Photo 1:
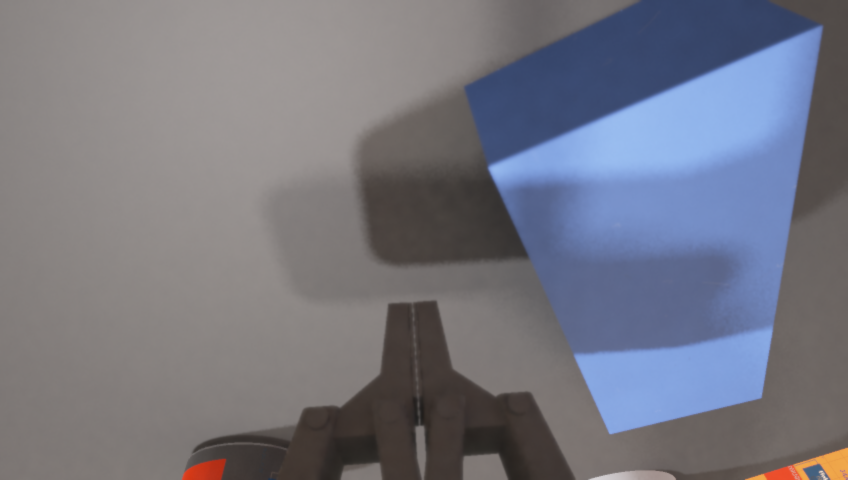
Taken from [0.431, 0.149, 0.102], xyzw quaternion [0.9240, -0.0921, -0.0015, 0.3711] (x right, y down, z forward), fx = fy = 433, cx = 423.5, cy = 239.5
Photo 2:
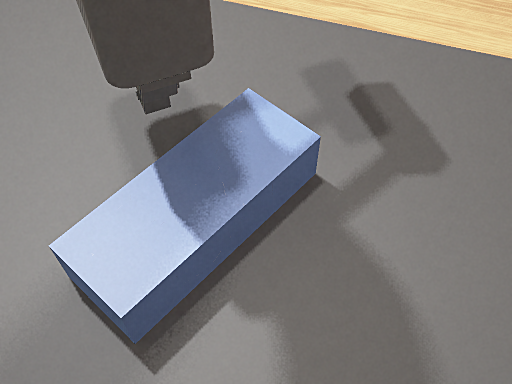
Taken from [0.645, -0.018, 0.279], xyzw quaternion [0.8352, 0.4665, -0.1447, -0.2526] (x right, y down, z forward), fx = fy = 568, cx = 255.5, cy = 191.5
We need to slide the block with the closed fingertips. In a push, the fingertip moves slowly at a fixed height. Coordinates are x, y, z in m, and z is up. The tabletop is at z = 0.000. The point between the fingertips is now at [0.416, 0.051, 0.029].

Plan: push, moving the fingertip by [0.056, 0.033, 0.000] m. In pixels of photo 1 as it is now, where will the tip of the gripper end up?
[638, 191]

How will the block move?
It slides, and turns clockwise by about 25° (seen from above).

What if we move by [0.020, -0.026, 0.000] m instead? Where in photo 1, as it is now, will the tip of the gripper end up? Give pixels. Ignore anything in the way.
[490, 357]

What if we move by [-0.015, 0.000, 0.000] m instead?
[361, 327]

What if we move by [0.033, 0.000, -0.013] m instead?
[522, 265]

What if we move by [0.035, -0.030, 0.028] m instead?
[565, 449]

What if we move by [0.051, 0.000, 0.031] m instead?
[646, 398]
